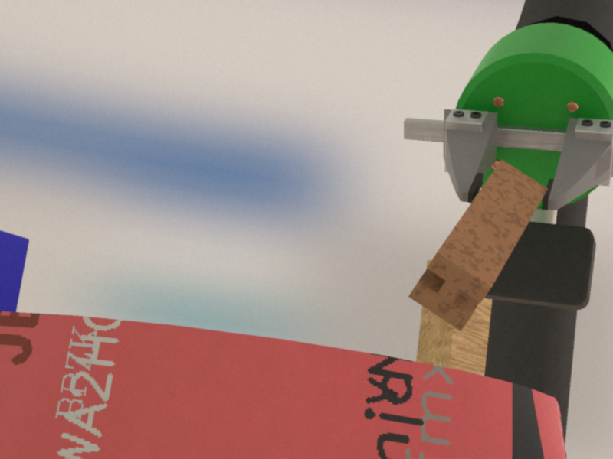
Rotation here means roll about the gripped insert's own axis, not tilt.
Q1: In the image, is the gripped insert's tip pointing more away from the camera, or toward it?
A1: toward
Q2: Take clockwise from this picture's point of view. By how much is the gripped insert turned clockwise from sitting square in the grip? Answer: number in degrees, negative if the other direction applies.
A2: 28
